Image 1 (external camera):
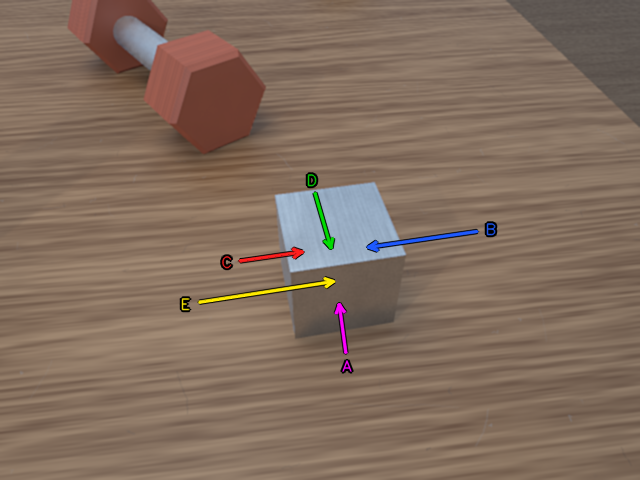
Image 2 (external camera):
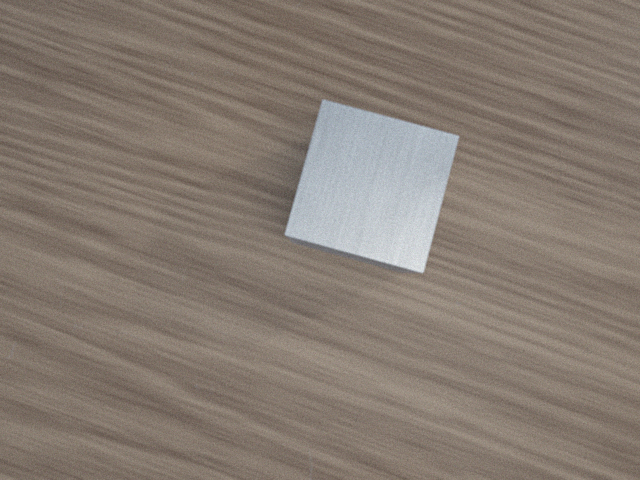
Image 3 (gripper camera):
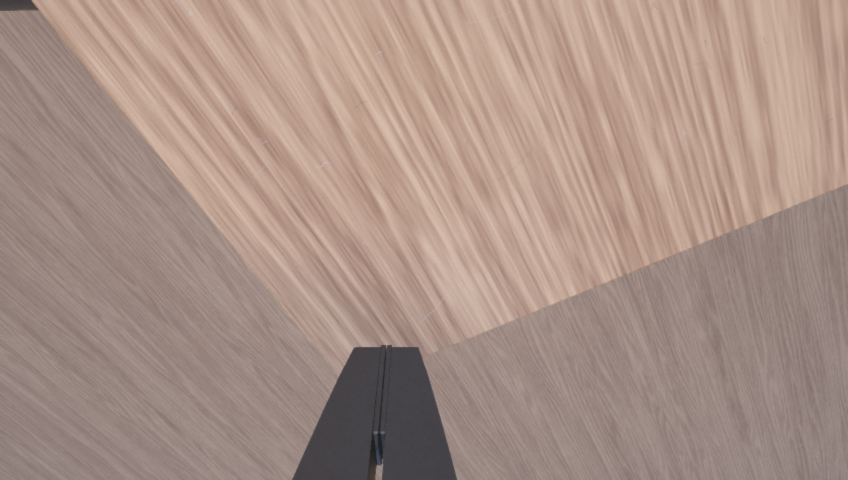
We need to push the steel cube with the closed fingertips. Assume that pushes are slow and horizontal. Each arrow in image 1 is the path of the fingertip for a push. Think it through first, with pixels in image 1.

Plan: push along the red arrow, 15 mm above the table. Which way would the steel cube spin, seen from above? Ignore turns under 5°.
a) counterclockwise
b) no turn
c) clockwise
Center of mass: [335, 259]
Path: [240, 260] to [301, 251]
Looking along the push, its line passes 15 mm left of the center of mass.
Pushing on the left turns it clockwise.
Answer: c
